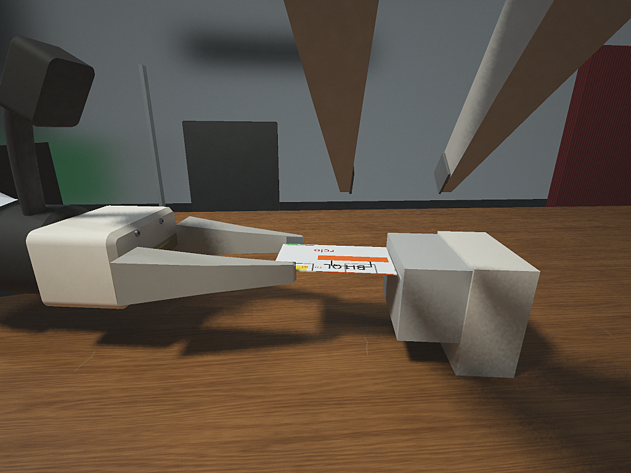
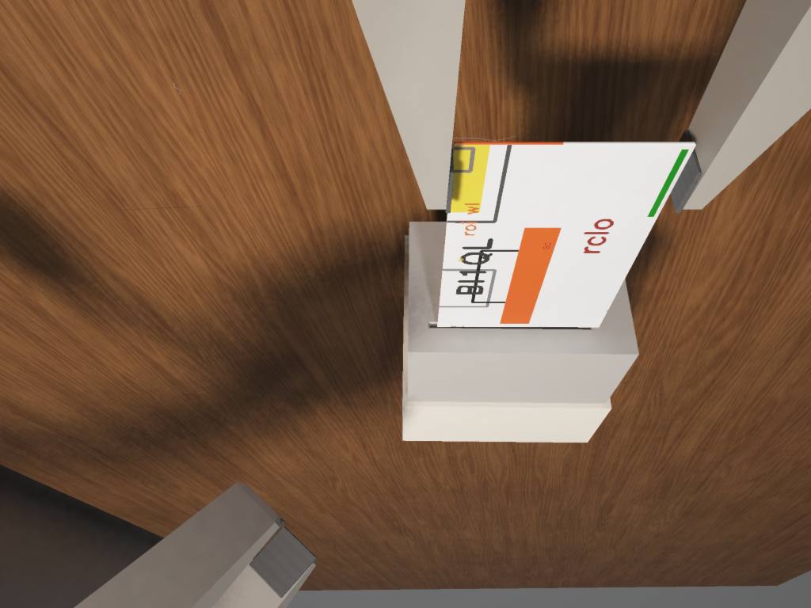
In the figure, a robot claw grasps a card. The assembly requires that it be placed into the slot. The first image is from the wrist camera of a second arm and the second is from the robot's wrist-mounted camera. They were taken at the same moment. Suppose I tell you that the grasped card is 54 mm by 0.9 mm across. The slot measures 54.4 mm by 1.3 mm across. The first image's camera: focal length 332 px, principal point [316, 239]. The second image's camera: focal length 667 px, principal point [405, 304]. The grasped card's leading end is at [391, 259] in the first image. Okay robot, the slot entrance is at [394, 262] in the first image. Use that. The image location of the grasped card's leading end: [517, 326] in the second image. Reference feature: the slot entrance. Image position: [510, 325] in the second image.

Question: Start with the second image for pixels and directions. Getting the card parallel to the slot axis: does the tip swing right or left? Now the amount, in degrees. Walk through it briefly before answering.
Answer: Tip at [517, 326]
50 mm back along its center line: [545, 237]
If it were straight, that would be at [544, 237]
The difference has a component of 0.7 px right
At about 3.76 px/mm, that's 0.7 / 3.76 = 0.2 mm
Its rear end leans asin(0.2 / 50) = 0° that way
=> 0°

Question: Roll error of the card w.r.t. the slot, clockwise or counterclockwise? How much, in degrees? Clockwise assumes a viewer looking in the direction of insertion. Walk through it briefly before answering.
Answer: Across its tip, its midline runs from [441, 326] to [594, 326]
Matched to the slot, that would run from [441, 325] to [594, 327]
So it's rolled about 1° counterclockwise
=> counterclockwise, 1°
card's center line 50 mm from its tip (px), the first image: [324, 257]
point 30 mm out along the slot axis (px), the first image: [354, 261]
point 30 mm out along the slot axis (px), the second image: [524, 277]
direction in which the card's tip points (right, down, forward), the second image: [0.00, 0.50, 0.86]
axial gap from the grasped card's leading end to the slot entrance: 2.3 mm
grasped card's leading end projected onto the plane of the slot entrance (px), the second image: [517, 329]
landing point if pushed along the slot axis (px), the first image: [394, 259]
